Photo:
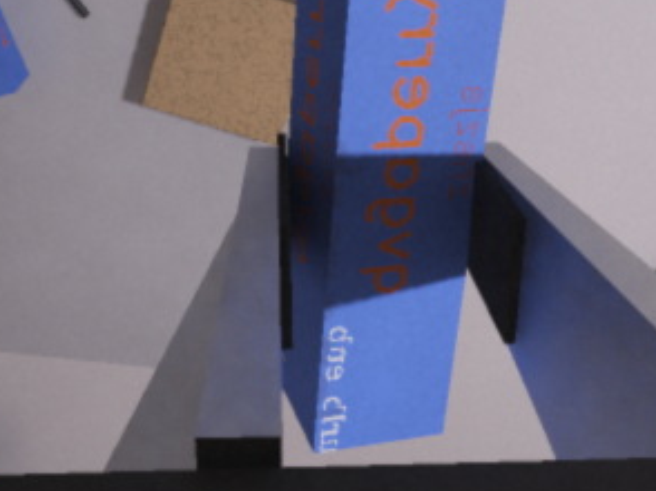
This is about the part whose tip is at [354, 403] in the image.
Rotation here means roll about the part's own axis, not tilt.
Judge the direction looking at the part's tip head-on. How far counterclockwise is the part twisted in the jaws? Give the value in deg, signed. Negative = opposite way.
-15

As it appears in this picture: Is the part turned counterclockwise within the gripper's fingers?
Yes
